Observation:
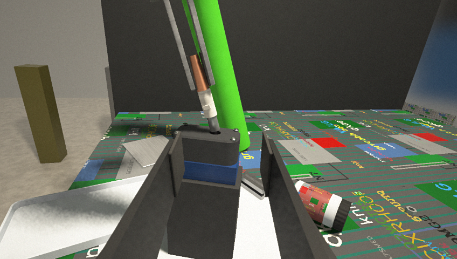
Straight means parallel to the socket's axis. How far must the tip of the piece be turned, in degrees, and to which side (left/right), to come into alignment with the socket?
17 degrees, left
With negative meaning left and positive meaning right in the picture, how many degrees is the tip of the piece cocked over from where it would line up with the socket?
17°
